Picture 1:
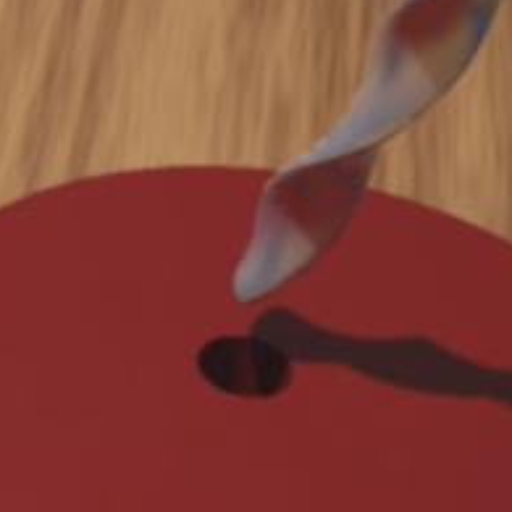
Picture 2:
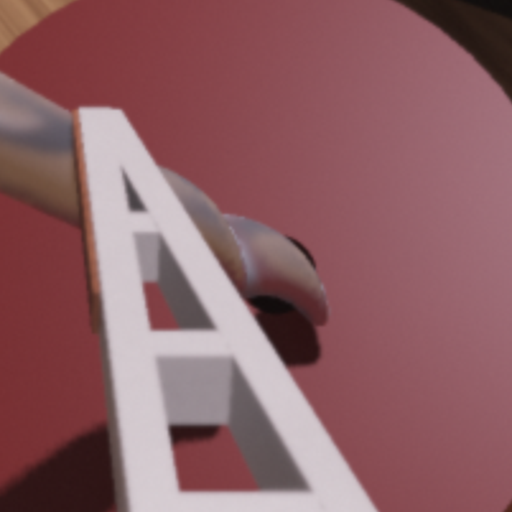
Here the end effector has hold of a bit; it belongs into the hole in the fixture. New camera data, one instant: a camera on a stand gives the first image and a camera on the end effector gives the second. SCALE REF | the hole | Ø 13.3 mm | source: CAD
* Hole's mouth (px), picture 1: (244, 366)
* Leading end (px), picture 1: (255, 275)
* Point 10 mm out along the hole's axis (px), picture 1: (261, 307)
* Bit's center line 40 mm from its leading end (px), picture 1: (408, 64)
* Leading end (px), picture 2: (306, 292)
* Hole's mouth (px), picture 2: (275, 273)
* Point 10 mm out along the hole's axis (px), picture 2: (268, 257)
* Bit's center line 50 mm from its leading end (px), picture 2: (155, 214)
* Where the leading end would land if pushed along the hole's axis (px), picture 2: (312, 306)
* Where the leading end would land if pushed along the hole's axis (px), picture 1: (240, 330)

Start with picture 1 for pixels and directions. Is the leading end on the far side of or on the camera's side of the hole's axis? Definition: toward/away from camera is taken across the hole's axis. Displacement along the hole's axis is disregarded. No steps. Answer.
Far side

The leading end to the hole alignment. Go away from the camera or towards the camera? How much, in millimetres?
Towards, 7.6 mm

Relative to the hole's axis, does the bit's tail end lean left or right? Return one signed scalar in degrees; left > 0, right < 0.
-15

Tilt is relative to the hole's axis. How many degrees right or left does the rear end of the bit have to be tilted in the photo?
15° left.

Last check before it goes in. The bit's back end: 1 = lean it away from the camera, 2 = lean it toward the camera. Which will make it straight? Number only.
1
